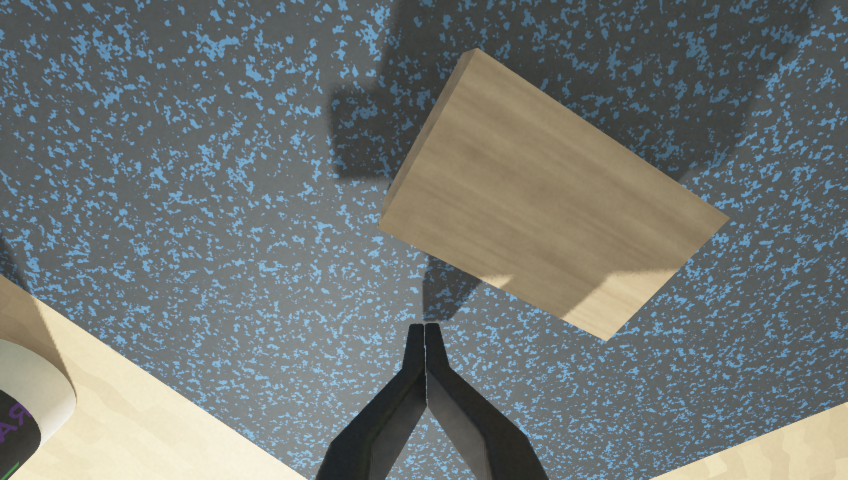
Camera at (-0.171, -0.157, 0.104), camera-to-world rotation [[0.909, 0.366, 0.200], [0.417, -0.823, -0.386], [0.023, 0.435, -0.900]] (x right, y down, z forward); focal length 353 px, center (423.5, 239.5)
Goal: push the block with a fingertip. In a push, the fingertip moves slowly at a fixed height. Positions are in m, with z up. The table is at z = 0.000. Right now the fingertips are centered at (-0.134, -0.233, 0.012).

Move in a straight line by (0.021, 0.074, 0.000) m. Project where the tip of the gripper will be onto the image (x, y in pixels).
(609, 175)

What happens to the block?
It slides, and turns counterclockwise by about 40° (seen from above).

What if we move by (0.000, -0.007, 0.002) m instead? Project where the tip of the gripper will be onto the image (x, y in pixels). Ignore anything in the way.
(416, 364)

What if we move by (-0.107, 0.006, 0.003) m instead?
(67, 211)
